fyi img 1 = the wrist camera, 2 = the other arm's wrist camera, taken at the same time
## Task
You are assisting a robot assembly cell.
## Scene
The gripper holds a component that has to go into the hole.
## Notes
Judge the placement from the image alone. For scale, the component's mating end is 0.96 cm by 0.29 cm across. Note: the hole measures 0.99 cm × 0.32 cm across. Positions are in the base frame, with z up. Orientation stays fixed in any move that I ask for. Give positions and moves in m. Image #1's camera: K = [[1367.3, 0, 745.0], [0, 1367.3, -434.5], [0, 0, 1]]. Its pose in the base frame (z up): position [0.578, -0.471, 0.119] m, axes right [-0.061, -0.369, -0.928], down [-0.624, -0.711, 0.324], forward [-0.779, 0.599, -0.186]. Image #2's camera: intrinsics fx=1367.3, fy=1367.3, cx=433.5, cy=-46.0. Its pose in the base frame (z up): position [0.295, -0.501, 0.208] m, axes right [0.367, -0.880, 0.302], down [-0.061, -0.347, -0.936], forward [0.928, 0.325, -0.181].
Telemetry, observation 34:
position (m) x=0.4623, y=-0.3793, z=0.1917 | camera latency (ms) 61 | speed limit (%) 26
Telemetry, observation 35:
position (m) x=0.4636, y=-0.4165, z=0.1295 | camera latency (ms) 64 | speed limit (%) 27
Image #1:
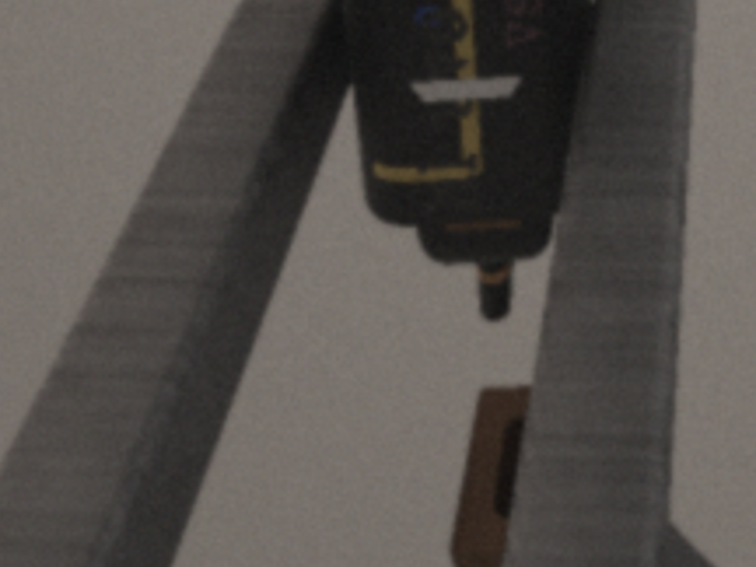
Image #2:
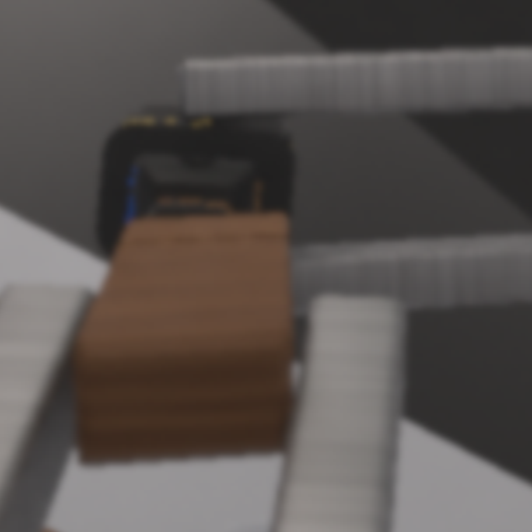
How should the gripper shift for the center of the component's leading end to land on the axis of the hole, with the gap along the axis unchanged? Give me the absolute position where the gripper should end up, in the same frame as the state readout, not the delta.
x=0.4652, y=-0.4193, z=0.1308
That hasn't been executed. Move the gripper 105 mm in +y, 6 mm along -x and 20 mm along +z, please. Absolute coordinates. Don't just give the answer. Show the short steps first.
Now at x=0.4636, y=-0.4165, z=0.1295
Move by x=-0.0060, y=0.1050, z=0.0200
x: 0.4636 - 0.0060 = 0.4576
y: -0.4165 + 0.1050 = -0.3115
z: 0.1295 + 0.0200 = 0.1495
Answer: x=0.4576, y=-0.3115, z=0.1495
